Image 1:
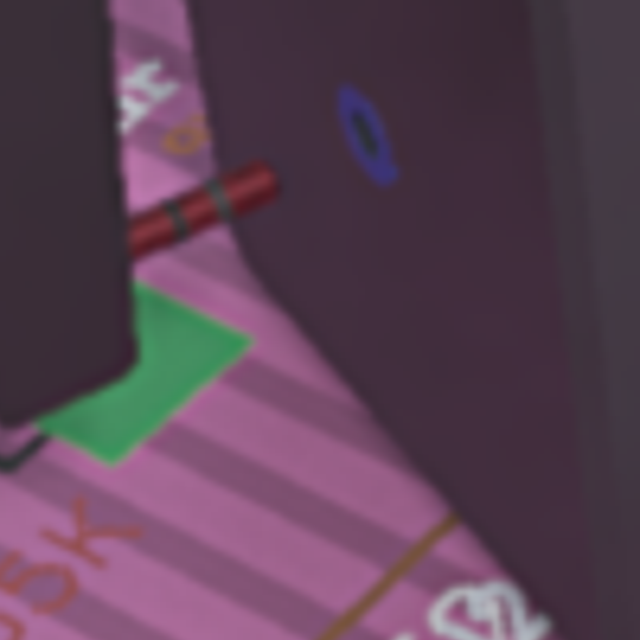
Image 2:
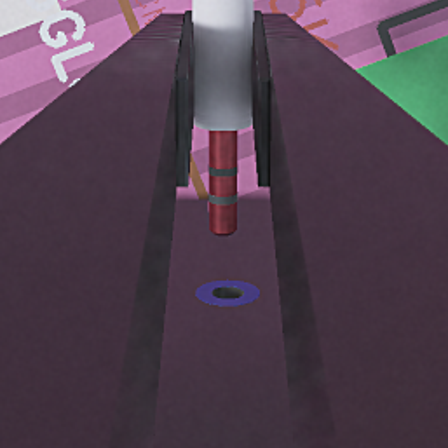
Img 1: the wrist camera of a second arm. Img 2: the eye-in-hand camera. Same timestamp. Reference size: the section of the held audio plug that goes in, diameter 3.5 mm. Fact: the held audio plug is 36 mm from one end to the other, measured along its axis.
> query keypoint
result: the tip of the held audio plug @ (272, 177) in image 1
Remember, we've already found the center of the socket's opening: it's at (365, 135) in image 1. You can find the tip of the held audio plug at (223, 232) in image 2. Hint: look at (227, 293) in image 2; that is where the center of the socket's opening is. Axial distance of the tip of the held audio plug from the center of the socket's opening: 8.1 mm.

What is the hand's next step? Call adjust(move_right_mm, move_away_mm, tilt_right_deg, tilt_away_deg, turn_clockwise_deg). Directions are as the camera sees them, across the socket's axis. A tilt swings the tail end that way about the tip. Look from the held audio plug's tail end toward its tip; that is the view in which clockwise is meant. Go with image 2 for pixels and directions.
adjust(0.6, 0.5, 0, 0, 0)
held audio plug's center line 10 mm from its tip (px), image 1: (149, 231)
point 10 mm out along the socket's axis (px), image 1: (246, 188)
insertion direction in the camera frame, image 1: [0.82, -0.40, 0.41]
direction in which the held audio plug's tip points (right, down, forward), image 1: [0.82, -0.40, 0.41]
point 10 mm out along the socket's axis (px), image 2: (227, 216)
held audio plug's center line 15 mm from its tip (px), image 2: (223, 114)
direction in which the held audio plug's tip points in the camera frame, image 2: [0.00, 0.98, 0.22]
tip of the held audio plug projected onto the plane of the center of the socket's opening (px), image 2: (223, 294)
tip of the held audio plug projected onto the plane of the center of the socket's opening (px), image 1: (368, 135)
